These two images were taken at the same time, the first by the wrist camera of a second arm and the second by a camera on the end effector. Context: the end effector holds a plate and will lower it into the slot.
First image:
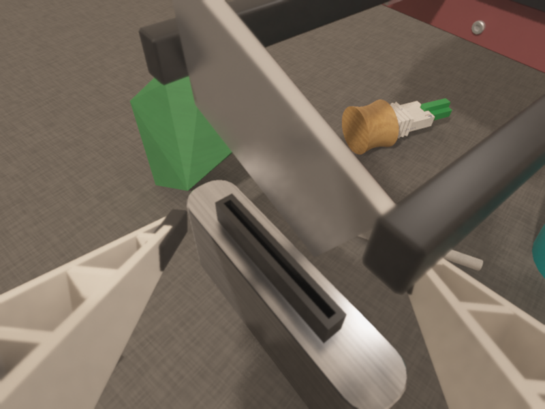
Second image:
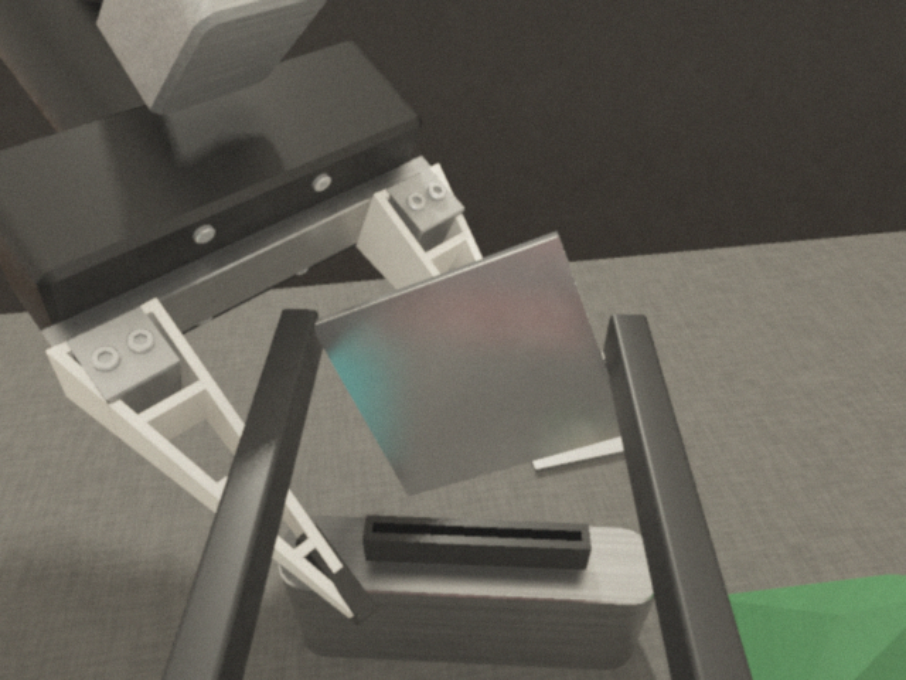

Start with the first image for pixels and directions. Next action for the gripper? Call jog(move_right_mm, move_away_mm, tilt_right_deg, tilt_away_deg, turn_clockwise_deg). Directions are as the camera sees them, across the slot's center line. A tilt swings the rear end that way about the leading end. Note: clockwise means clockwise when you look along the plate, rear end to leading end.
jog(5.5, -6.2, -4, 27, 1)

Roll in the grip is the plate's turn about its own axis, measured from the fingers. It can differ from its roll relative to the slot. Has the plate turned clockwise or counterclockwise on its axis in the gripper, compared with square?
Clockwise
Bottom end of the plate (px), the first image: [256, 175]
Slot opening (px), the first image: [273, 252]
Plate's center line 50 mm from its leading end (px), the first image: [272, 74]
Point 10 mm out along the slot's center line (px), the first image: [274, 234]
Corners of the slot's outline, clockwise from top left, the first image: [223, 203], [230, 199], [336, 312], [328, 319]
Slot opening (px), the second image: [476, 531]
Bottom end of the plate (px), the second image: [514, 463]
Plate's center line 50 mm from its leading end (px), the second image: [430, 283]
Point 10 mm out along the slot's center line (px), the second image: [477, 510]
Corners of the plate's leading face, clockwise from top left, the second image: [410, 489], [628, 427], [630, 434], [408, 497]
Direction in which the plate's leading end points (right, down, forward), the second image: [0.39, 0.82, 0.42]
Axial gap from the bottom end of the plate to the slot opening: 29 mm
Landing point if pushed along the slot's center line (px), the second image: [507, 531]
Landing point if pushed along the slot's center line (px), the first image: [257, 236]

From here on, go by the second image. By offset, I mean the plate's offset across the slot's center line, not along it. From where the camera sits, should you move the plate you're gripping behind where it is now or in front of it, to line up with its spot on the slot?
In front
